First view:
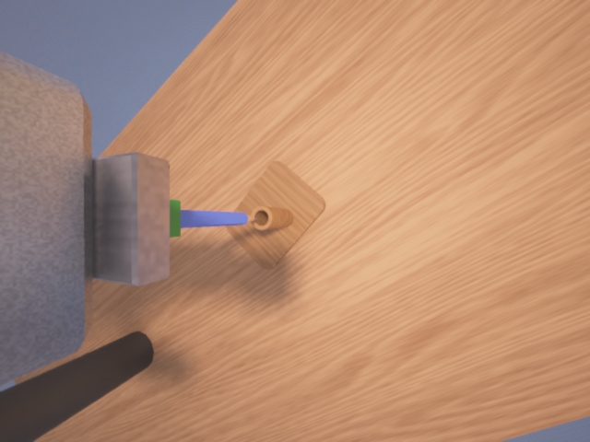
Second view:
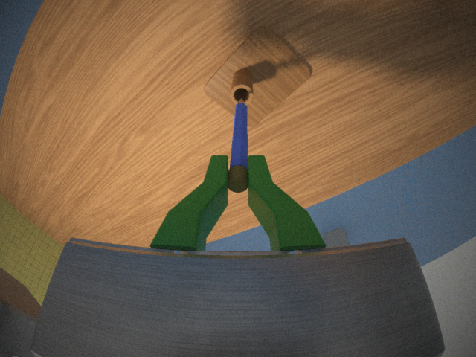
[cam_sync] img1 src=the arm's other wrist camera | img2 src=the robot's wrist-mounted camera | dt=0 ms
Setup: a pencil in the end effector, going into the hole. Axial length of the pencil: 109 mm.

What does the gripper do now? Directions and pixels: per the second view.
It's lined up and straight, so guide it straight in.
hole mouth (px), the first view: (260, 218)
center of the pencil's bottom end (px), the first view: (255, 218)
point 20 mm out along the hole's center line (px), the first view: (249, 217)
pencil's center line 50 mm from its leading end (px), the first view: (218, 218)
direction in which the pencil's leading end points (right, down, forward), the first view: [0.32, -0.01, 0.95]
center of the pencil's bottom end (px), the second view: (241, 98)
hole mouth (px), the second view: (241, 95)
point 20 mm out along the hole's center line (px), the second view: (241, 103)
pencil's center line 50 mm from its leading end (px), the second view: (240, 125)
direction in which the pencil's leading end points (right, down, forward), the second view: [0.03, -0.68, 0.74]
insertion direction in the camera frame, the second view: [0.03, -0.68, 0.74]
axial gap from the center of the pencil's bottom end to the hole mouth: 9.7 mm
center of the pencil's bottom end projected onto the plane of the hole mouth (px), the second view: (241, 94)
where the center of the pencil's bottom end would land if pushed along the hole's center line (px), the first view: (260, 218)
